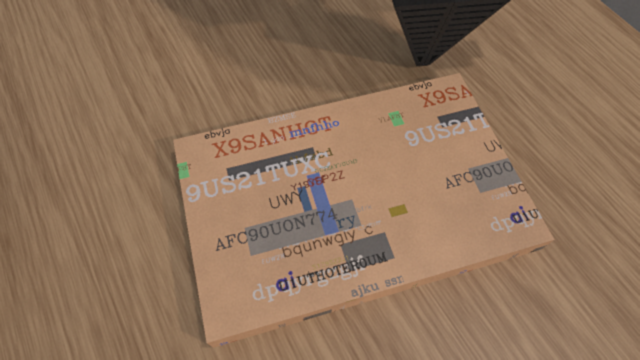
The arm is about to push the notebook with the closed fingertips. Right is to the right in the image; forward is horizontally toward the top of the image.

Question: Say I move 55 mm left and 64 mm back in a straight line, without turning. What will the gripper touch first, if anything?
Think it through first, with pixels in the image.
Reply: Path of the gripper's tip: (420, 57) to (323, 155)
Height above the table: 4 mm to 4 mm
After 25 mm, a finger hits the notebook at (412, 84).
Answer: The notebook
